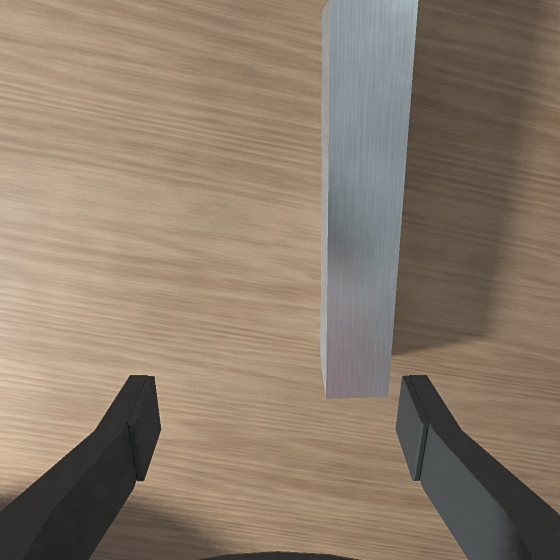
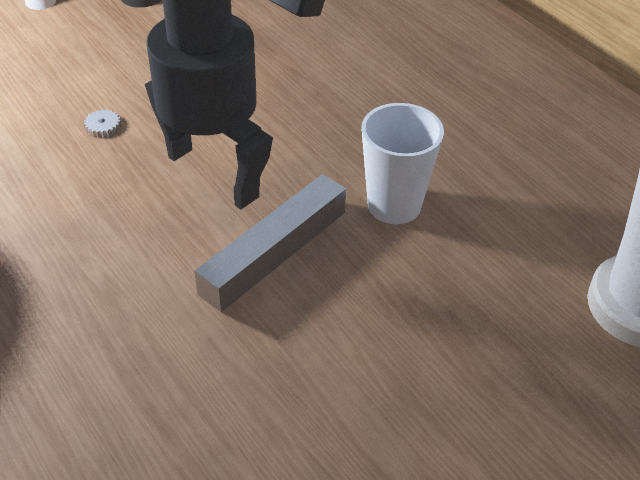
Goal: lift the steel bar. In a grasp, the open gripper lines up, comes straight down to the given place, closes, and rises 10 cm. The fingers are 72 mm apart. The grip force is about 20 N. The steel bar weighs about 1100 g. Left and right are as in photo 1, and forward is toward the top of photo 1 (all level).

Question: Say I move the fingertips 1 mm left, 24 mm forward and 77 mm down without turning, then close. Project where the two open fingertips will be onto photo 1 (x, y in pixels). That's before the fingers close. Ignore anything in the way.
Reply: (191, 242) and (358, 242)

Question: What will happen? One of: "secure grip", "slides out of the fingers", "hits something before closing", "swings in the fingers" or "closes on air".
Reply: hits something before closing
